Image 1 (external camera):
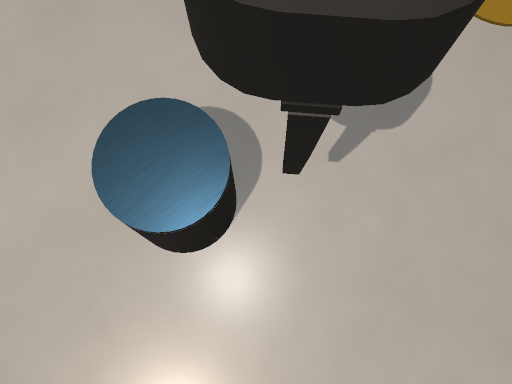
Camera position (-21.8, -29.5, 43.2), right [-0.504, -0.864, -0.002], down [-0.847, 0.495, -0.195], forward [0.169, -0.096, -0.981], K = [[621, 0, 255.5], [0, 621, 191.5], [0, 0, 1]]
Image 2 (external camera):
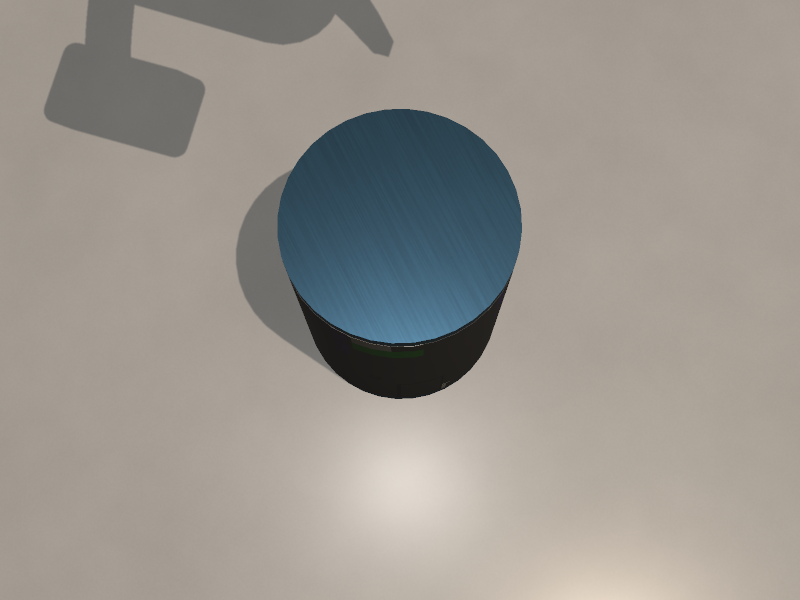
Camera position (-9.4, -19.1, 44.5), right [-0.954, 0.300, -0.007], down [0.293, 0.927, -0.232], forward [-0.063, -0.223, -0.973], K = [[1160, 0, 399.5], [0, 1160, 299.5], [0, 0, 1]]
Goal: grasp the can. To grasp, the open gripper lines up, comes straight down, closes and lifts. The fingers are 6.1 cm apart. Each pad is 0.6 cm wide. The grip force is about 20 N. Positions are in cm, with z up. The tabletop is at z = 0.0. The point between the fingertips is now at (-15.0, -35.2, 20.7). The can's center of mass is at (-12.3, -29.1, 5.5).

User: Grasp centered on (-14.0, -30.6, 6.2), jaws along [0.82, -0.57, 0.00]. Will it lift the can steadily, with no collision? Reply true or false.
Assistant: false
